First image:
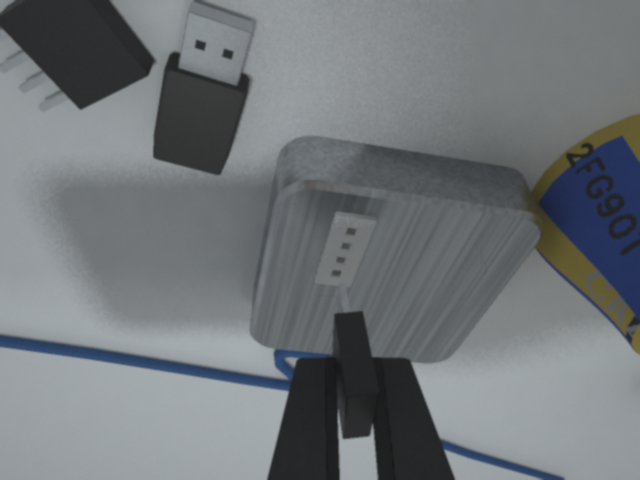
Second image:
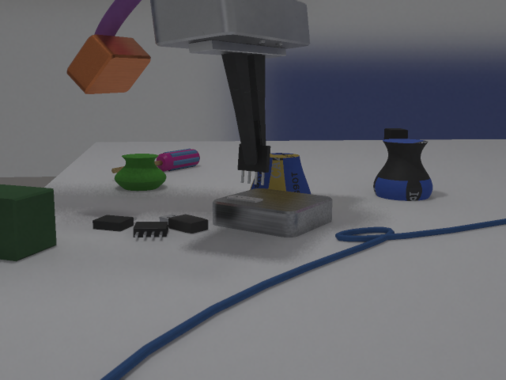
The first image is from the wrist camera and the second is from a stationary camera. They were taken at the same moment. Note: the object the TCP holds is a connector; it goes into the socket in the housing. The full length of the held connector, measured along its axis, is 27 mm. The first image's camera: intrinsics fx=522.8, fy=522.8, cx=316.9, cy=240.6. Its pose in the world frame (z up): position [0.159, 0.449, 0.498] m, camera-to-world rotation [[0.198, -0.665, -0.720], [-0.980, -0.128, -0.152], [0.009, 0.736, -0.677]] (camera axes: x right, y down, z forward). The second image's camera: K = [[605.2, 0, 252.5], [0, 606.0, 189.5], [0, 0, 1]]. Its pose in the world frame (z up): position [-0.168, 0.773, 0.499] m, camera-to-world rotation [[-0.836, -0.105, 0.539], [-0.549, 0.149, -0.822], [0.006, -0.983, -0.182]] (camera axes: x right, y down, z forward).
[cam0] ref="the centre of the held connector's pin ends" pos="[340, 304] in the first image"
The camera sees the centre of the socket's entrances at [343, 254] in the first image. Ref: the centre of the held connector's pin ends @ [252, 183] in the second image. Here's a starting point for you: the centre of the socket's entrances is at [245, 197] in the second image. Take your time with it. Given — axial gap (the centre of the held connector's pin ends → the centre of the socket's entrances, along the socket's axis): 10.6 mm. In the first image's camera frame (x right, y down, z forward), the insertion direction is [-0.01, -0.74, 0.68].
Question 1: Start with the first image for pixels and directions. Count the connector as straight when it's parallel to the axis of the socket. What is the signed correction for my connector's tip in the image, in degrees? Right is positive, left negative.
6°

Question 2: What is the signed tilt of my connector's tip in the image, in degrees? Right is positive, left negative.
-6°

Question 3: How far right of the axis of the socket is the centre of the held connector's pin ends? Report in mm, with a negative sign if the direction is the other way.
-1.3

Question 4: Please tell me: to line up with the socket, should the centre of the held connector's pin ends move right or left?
right

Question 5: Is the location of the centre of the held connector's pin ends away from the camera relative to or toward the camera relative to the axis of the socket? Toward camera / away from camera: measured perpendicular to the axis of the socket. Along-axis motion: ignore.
away

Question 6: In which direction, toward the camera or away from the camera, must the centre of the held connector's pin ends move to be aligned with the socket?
toward

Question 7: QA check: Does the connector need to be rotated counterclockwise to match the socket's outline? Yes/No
No

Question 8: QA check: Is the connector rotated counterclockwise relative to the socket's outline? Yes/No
Yes
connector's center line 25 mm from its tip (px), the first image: [357, 406]
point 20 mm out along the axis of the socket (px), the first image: [347, 324]
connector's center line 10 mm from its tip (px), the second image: [253, 169]
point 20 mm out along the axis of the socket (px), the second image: [245, 170]
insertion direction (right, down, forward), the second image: [-0.01, 0.98, 0.18]
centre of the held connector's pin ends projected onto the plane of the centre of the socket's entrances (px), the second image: [252, 198]
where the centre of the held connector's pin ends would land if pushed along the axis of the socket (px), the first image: [338, 269]
